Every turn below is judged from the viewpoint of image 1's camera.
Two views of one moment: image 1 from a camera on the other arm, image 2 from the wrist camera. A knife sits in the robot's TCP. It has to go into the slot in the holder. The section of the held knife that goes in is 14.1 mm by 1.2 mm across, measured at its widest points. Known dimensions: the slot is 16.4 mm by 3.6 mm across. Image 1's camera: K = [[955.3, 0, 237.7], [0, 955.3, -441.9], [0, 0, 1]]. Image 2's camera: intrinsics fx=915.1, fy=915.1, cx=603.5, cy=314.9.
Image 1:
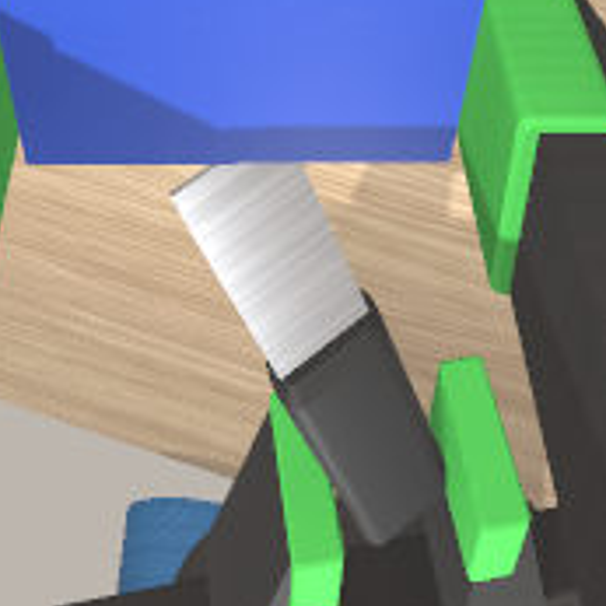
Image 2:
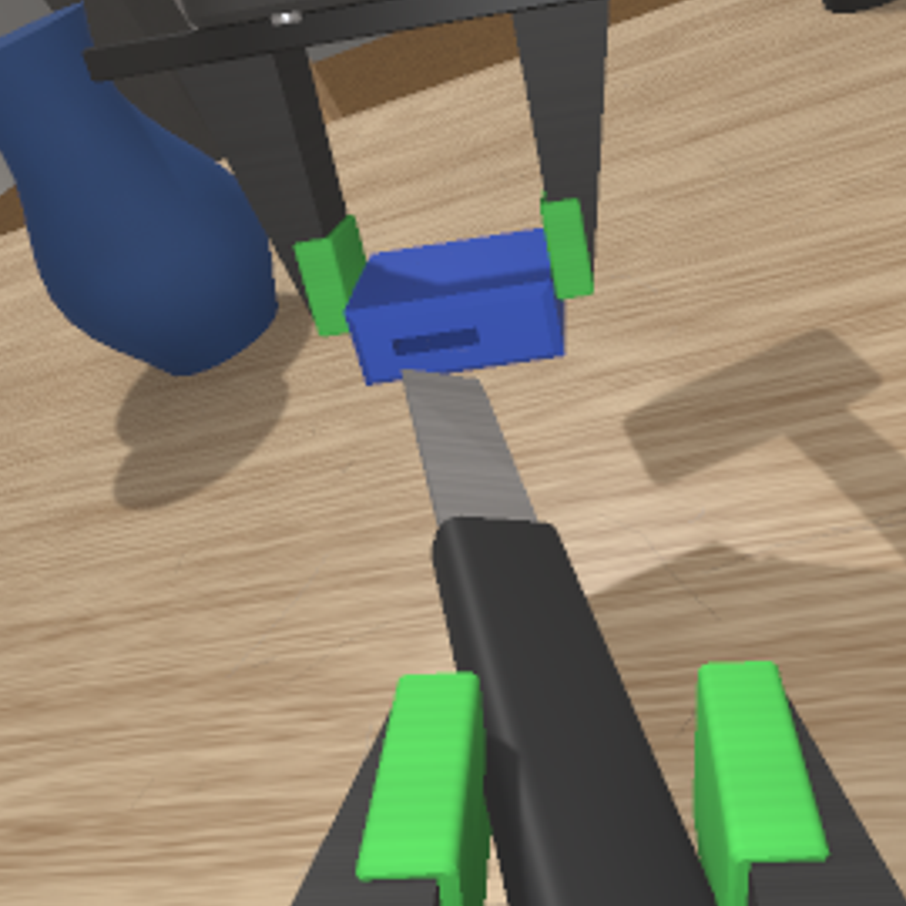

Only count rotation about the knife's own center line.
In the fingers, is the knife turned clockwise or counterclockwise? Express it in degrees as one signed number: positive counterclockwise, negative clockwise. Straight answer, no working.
18
